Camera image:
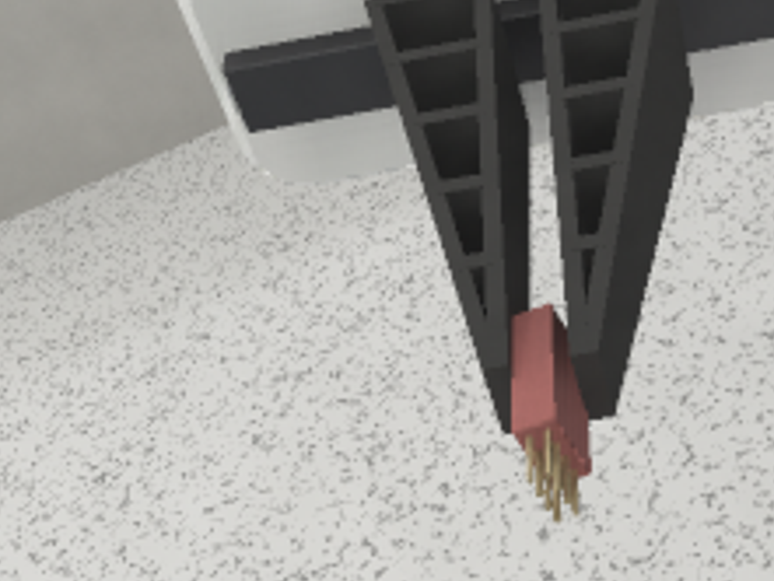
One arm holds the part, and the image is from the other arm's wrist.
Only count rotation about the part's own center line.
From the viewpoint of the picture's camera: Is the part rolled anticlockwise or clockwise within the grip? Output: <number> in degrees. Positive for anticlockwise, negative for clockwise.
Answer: 14

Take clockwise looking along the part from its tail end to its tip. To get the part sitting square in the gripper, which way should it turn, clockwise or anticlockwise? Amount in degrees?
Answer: anticlockwise, 14 degrees

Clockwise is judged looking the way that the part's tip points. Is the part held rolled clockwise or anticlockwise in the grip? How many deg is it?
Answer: clockwise, 14 degrees
